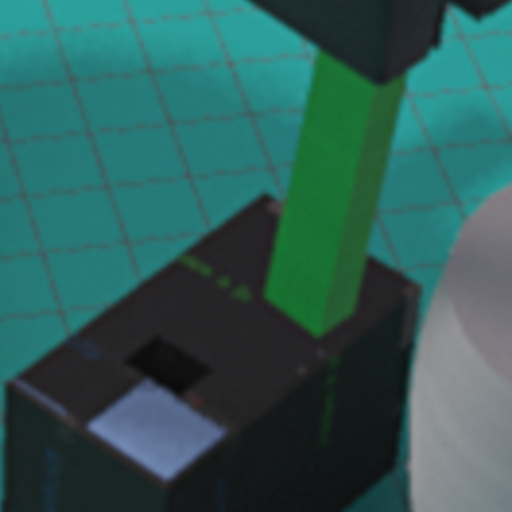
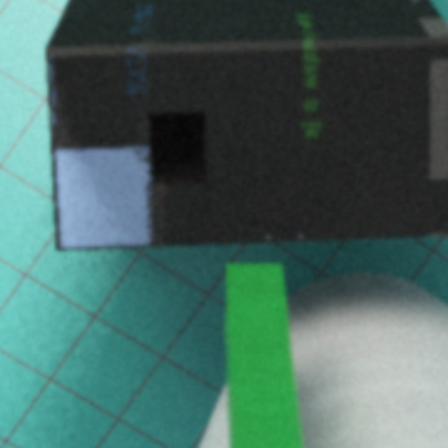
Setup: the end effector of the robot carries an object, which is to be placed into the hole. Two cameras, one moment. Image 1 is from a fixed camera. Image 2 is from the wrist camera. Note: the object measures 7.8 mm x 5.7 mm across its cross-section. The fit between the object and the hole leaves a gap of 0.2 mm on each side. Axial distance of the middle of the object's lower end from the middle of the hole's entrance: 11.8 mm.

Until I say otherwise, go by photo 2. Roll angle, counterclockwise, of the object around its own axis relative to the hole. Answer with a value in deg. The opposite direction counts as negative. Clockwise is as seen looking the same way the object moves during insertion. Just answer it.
-3
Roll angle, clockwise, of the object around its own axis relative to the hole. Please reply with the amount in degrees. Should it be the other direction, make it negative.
+3
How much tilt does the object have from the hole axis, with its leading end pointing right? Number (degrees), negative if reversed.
-1
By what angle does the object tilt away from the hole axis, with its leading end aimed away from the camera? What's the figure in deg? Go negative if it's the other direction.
-5
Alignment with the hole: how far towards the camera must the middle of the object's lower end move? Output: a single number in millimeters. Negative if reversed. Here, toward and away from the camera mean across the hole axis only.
+12.2
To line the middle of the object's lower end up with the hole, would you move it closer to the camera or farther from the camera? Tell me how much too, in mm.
12.2 mm closer
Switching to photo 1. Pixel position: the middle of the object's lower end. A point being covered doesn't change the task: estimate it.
(308,307)
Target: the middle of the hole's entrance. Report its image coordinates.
(168,365)
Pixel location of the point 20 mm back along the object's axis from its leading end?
(337,175)
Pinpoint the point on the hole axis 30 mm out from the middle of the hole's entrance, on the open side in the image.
(183,162)
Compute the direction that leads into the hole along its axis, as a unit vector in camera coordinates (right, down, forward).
[-0.03, 0.75, 0.66]
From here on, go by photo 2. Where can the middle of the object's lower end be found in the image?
(253,295)
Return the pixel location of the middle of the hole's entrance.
(177,147)
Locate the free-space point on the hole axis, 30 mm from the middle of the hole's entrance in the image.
(167,256)
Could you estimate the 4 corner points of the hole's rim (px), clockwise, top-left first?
(148,113), (204,111), (206,182), (151,184)
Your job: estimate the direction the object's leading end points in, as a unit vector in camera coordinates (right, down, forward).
[-0.09, -0.28, 0.96]
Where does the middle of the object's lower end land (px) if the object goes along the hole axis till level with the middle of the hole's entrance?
(250,250)
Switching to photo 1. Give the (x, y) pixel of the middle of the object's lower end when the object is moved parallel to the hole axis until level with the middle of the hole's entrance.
(299,385)
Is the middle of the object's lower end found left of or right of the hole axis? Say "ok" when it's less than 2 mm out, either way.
right
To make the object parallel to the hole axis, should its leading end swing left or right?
right
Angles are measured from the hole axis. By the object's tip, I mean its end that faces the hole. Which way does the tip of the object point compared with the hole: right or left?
Left
